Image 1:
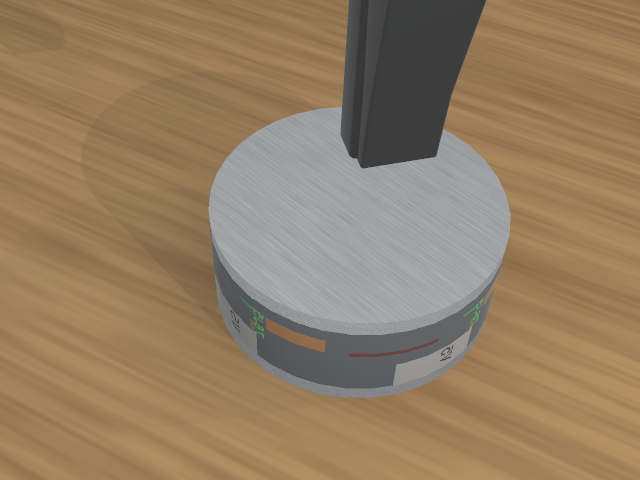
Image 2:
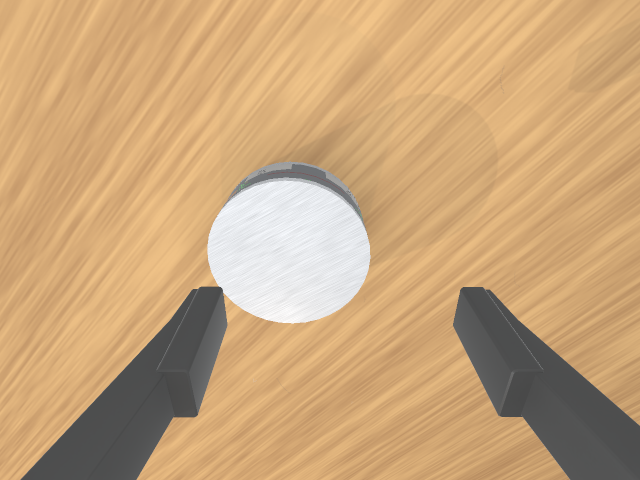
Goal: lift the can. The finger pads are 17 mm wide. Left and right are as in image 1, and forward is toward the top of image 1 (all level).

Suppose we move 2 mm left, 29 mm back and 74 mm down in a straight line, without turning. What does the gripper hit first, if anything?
The can
